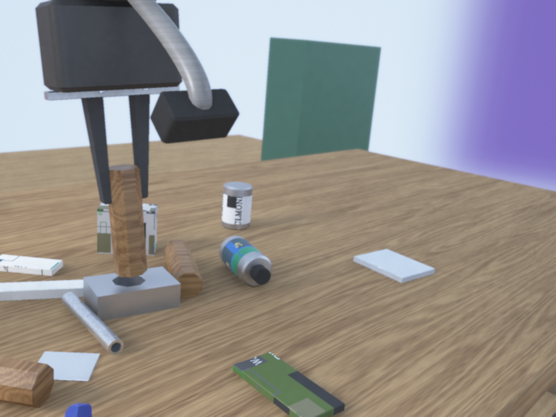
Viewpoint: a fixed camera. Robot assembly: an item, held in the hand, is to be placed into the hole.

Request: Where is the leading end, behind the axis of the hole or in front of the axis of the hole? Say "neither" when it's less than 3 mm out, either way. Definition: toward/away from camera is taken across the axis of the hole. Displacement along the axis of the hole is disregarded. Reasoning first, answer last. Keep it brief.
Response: Leading end at (131, 272), hole at (128, 280)
Gap along the axis ≈ 9.0 mm
Pushed straight in, it lands at (131, 282)
Its miss has a component of 2.2 px toward the viewer
Scale that way ≈ 0.47 px/mm
Offset = 2.2 / 0.47 = 4.7 mm
So: in front

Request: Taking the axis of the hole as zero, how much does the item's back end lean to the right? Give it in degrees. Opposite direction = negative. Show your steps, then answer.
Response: Leading end at (131, 272)
50 mm back along its center line: (126, 214)
If it were straight, that would be at (131, 214)
The difference has a component of 5.5 px to the left
At about 1.27 px/mm, that's 5.5 / 1.27 = 4.3 mm
Its back end leans asin(4.3 / 50) = 5° that way, so its leading end points to the right
So: -5

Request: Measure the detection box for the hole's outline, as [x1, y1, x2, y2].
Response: [112, 274, 144, 286]

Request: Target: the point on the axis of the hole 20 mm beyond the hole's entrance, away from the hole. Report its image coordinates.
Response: (129, 257)

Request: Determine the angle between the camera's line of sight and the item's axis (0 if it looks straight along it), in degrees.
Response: 69

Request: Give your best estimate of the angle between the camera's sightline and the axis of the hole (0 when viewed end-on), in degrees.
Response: 67

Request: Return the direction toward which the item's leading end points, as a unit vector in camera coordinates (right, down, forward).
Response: [0.01, 0.96, 0.27]

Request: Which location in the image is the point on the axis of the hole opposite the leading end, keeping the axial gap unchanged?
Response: (128, 270)

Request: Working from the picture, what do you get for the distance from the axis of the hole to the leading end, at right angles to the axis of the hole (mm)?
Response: 4.9
